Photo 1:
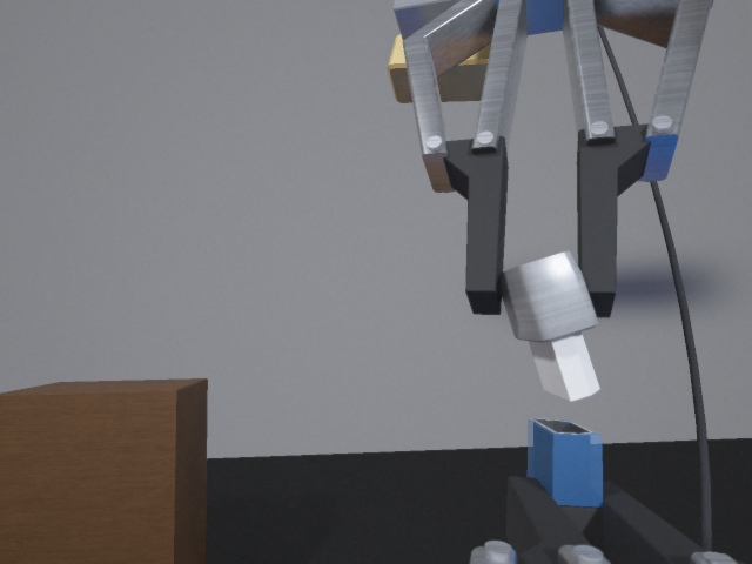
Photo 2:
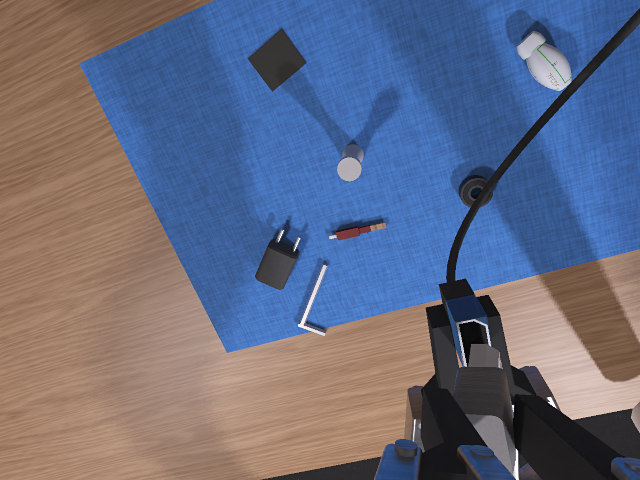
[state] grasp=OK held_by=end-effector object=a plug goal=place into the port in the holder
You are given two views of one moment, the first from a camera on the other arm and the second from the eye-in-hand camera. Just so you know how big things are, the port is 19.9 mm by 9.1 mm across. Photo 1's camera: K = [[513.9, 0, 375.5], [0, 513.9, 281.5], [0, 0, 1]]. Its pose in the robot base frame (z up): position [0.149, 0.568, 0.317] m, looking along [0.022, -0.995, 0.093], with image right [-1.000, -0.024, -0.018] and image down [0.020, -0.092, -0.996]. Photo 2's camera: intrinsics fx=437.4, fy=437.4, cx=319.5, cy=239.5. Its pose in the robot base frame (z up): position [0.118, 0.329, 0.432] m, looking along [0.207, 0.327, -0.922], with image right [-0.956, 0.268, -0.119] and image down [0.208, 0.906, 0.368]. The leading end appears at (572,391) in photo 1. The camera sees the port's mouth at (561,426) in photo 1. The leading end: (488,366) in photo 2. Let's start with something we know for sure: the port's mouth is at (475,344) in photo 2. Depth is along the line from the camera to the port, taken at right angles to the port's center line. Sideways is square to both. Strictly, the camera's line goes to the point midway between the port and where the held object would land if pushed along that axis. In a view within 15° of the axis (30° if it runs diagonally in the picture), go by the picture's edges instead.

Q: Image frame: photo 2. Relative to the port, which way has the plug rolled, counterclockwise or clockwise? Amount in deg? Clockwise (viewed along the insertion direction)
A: Counterclockwise, 1°
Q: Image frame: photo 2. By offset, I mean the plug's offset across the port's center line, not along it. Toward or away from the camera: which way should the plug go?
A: Toward the camera
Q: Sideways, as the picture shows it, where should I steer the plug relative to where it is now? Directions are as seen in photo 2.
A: Further left
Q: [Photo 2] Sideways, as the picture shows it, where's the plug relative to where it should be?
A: Too far right
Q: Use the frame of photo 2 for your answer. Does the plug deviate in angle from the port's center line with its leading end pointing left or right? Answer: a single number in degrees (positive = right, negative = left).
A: 19
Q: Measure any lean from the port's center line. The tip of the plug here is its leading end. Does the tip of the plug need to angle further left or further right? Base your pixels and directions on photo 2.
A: Further left
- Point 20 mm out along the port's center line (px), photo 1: (562,348)
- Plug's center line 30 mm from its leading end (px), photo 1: (536,278)
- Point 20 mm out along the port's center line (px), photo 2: (492,379)
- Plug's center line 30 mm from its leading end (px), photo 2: (483,434)
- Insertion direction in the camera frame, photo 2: [0.07, -0.34, 0.94]
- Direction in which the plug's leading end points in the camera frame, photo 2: [0.37, -0.43, 0.82]
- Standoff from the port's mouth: 9.3 mm
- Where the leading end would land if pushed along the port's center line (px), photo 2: (481,350)
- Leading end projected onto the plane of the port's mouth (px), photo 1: (572,428)
